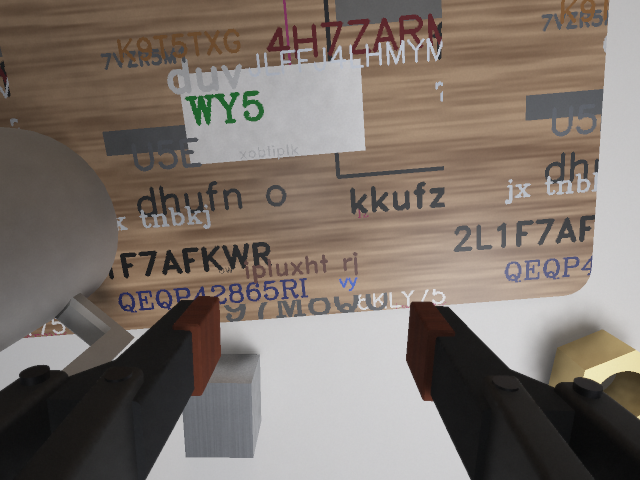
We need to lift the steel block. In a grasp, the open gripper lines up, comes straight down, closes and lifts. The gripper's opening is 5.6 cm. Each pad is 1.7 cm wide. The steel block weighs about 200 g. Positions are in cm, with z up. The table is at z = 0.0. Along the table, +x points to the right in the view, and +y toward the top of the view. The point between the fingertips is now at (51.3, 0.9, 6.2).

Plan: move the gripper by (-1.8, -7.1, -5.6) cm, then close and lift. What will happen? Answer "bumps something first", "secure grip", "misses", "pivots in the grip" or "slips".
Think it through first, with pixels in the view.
Open fingertips: (218, 416) and (336, 418)
Their height above the table: 0.6 cm
Way in: a finger hits the steel block at (206, 424).
Answer: bumps something first
